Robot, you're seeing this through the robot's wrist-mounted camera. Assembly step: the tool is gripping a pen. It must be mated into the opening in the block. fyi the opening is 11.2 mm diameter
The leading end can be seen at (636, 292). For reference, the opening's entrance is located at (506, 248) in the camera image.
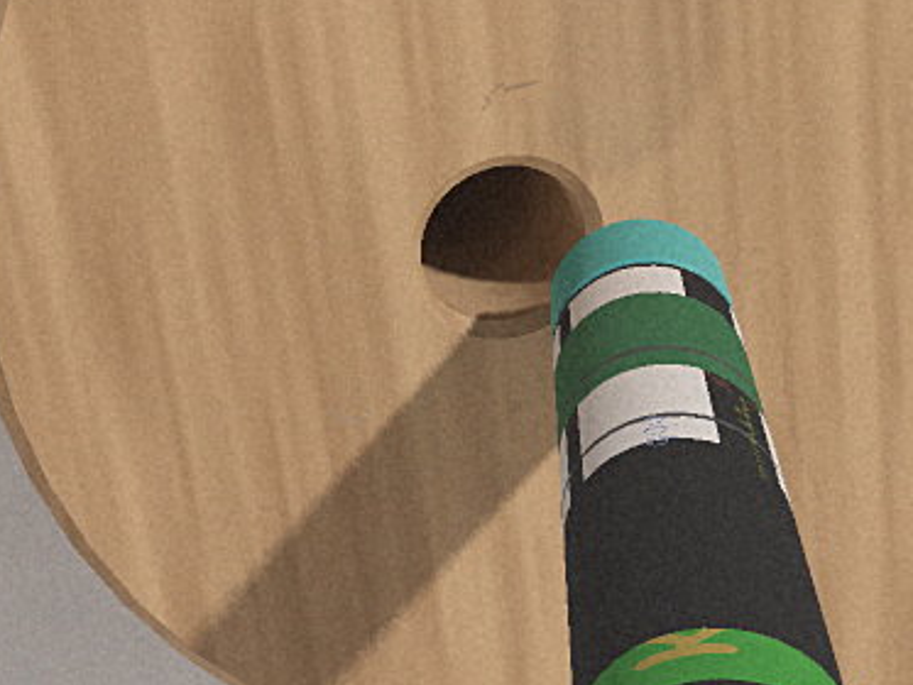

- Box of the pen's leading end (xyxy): [565, 228, 707, 355]
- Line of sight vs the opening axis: 24.4°
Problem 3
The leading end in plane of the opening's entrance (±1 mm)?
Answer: No
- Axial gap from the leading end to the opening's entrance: 6.3 mm
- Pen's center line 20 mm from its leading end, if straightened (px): (752, 414)
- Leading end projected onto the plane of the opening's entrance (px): (606, 261)
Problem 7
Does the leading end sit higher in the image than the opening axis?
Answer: No
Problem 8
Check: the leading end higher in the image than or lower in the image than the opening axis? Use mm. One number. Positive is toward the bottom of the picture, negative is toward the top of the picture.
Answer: 0.9
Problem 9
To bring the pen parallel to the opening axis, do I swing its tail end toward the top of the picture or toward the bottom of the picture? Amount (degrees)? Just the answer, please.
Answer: 0.8° up
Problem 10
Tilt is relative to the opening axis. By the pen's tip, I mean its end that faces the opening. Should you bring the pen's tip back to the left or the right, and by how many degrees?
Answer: The left, 14.8°
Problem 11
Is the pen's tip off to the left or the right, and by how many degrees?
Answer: The right, 14.8°
